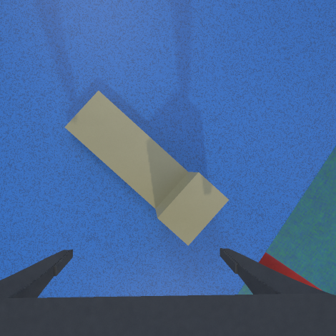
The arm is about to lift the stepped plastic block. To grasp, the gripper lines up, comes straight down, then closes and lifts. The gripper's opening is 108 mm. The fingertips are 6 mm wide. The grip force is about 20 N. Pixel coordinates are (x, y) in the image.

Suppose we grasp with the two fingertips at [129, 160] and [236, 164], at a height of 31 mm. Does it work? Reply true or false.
false
